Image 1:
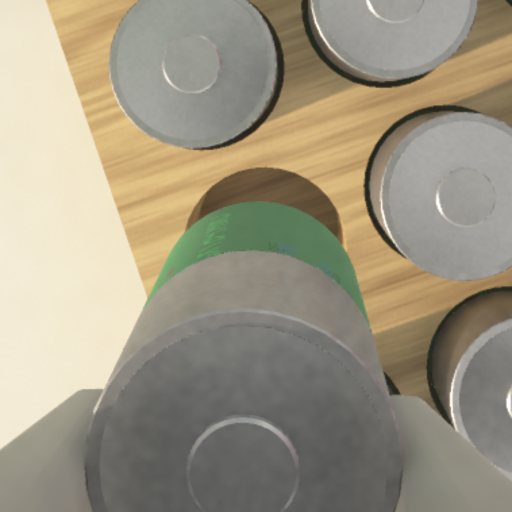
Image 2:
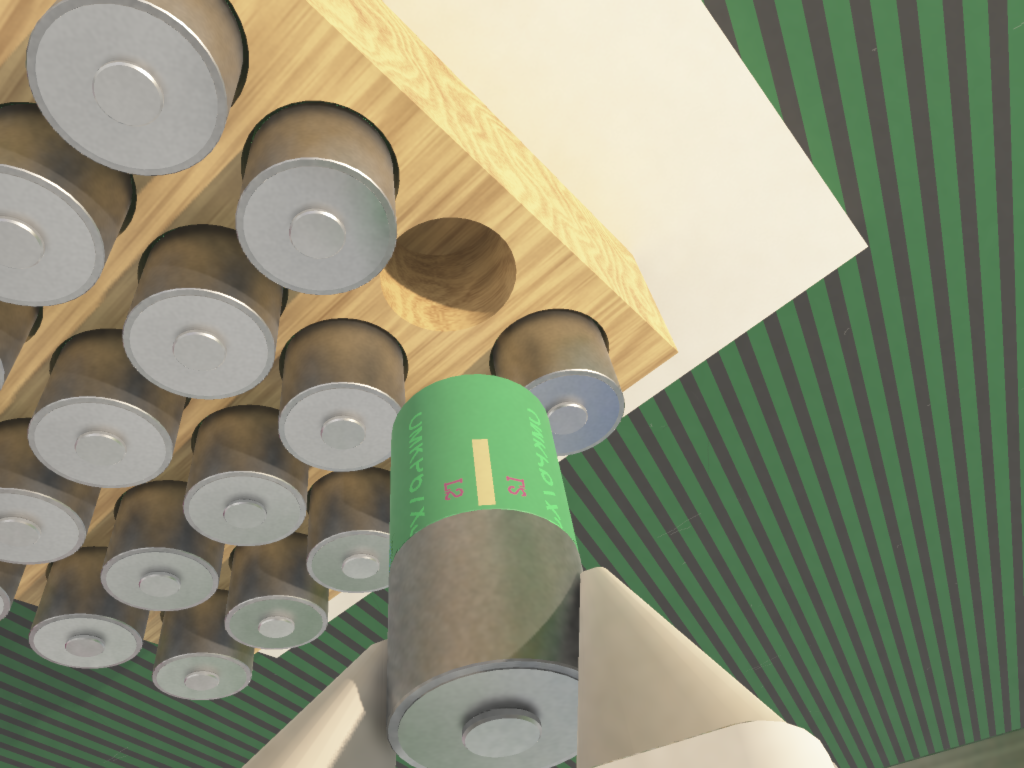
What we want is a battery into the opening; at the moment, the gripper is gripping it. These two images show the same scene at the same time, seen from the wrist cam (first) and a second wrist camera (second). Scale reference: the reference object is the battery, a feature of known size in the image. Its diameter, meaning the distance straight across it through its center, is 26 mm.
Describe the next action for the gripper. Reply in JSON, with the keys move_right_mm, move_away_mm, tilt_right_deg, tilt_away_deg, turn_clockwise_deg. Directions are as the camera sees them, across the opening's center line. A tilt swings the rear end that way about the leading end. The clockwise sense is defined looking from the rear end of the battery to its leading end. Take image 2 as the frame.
{"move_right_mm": 0.2, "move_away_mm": 0.2, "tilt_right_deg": 2, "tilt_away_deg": 4, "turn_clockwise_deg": 0}
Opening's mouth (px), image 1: (264, 249)
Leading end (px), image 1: (258, 300)
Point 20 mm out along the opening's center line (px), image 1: (262, 267)
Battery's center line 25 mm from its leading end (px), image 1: (252, 365)
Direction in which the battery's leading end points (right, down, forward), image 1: [0.00, -0.07, 1.00]
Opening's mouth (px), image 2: (449, 277)
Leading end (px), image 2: (471, 435)
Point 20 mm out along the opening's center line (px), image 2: (458, 337)
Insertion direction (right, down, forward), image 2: [-0.14, -0.67, 0.73]
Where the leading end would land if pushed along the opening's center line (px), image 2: (447, 277)
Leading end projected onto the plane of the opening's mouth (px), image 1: (265, 250)
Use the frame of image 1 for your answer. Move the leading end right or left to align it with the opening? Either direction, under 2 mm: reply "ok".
ok
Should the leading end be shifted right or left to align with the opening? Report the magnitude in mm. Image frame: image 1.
Left, 0.2 mm
